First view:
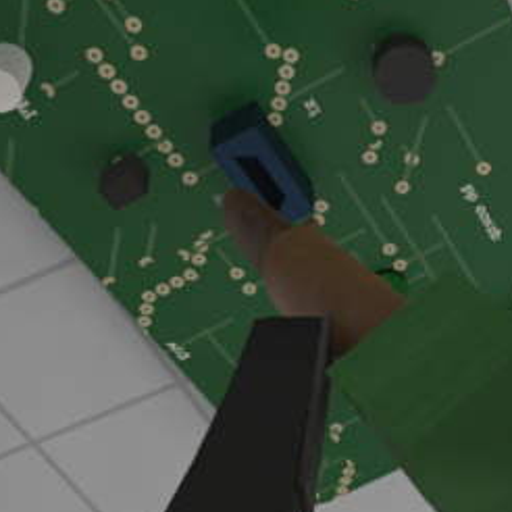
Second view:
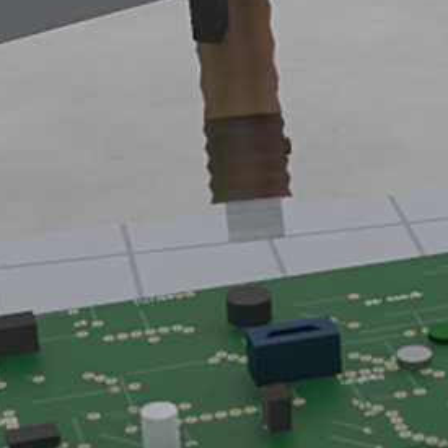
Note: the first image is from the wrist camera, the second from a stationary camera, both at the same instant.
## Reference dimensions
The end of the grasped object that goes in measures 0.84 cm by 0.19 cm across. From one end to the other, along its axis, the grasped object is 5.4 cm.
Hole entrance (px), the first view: [263, 182]
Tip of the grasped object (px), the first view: [240, 218]
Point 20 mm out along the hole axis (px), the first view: [263, 275]
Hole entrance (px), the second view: [292, 330]
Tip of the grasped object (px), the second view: [256, 240]
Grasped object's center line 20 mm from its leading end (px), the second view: [241, 105]
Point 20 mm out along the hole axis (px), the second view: [286, 208]
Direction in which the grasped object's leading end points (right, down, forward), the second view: [0.10, 0.99, 0.01]
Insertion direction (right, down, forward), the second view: [0.03, 0.91, 0.42]
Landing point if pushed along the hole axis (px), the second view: [261, 335]
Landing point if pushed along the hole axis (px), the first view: [242, 150]
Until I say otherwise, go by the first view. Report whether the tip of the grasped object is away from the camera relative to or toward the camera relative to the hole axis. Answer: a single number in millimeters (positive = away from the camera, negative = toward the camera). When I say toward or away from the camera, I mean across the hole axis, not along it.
-4.0
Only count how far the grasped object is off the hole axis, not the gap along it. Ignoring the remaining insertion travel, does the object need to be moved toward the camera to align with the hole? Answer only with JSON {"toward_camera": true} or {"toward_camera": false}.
{"toward_camera": false}
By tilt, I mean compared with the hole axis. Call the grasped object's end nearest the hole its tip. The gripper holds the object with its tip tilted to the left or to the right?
The tip is tilted to the left.
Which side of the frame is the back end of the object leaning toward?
Right
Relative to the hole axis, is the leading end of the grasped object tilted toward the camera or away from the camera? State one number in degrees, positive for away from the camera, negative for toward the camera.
12
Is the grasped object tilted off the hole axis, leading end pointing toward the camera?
No
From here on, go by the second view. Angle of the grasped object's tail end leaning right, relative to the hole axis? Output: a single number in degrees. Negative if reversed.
-3
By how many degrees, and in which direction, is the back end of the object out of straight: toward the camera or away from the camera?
24°, away from the camera
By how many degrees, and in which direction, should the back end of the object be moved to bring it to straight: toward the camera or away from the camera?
24°, toward the camera
